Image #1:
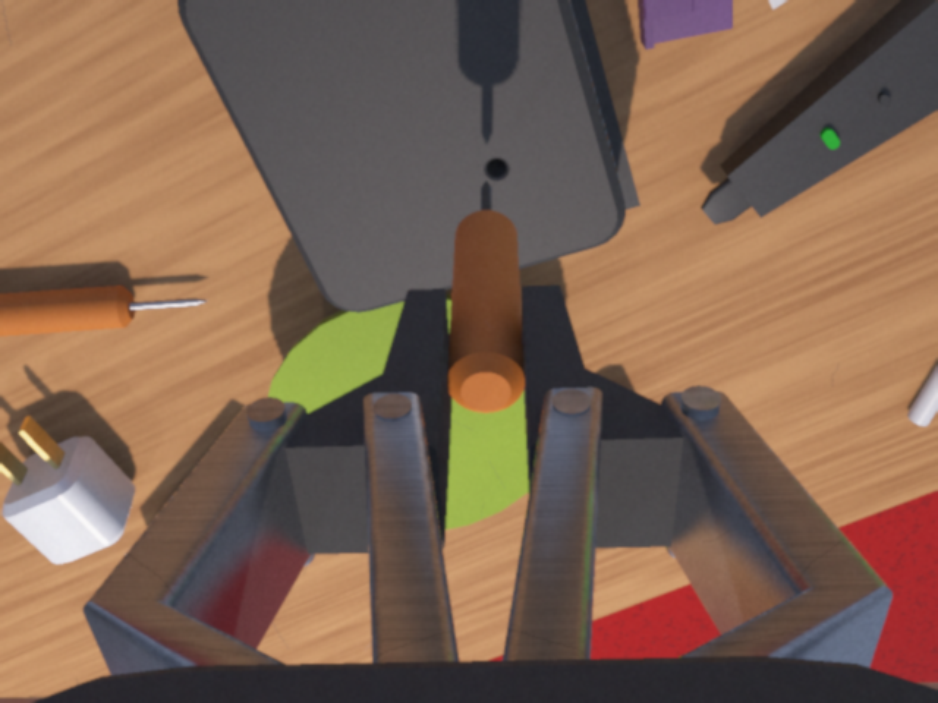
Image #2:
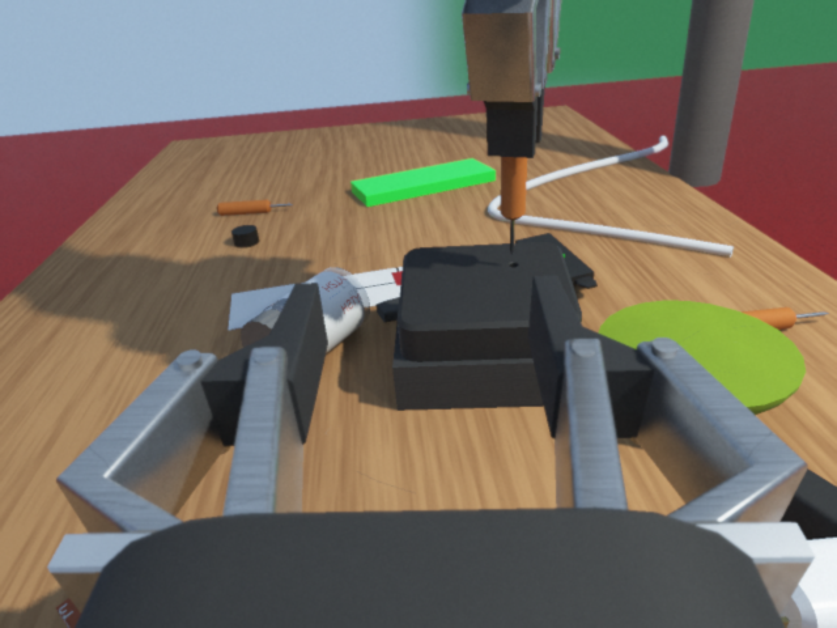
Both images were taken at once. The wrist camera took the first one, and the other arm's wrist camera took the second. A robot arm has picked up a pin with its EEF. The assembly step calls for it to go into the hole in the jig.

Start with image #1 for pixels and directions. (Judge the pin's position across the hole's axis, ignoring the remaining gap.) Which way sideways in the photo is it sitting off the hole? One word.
left
